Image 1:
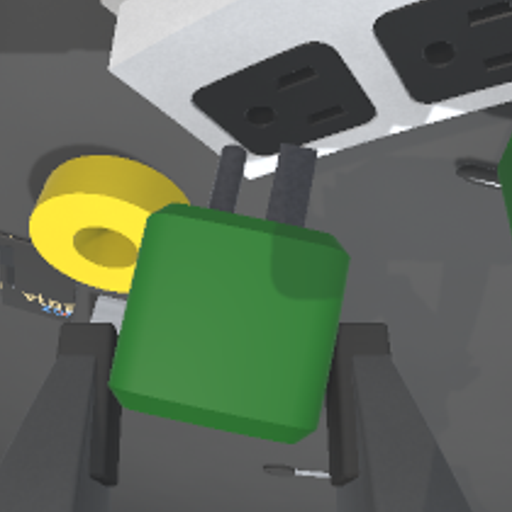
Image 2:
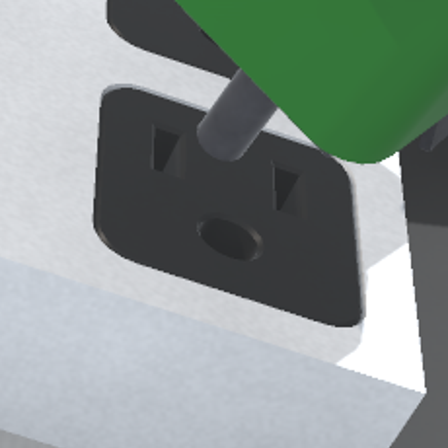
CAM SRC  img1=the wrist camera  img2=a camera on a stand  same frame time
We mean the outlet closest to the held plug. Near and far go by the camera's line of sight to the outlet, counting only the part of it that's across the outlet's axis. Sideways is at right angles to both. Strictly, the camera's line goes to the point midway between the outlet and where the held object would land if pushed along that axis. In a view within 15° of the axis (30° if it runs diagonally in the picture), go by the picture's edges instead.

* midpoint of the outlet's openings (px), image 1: [286, 106]
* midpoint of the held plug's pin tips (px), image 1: [267, 155]
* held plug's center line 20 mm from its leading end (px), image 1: [245, 260]
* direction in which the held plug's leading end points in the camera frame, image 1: [0.21, -0.97, 0.10]
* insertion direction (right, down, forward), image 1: [0.00, -0.95, 0.30]
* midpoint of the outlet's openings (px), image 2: [229, 200]
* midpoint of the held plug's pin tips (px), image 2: [258, 114]
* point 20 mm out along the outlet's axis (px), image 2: [323, 25]
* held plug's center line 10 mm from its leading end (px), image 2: [311, 44]
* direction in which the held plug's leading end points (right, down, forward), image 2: [-0.27, 0.42, 0.87]
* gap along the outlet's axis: 11.6 mm
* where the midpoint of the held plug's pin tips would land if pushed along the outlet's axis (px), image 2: [206, 213]
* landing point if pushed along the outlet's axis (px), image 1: [265, 106]
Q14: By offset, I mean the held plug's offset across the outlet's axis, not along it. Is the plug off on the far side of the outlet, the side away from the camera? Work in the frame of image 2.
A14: No
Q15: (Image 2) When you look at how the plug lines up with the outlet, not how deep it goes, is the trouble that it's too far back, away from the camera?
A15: No
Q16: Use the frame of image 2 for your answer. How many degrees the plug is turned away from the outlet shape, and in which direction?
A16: 35° clockwise
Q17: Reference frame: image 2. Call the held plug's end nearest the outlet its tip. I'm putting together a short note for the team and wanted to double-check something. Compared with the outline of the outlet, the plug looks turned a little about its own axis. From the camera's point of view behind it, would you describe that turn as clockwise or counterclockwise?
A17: Clockwise
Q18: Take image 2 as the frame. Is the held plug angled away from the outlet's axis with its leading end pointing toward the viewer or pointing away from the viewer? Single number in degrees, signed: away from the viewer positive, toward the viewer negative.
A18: +15
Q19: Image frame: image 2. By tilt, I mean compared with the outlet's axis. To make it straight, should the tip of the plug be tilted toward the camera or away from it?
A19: The tip should be tilted 15° toward the camera.
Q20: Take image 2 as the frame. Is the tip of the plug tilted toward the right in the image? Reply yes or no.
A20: no
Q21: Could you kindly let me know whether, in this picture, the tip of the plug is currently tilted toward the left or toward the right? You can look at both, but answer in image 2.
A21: The tip is tilted toward the left.
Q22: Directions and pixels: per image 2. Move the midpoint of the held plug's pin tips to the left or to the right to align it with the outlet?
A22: right
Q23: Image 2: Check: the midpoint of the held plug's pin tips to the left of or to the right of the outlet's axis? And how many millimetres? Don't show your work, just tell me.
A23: 1.4 mm left
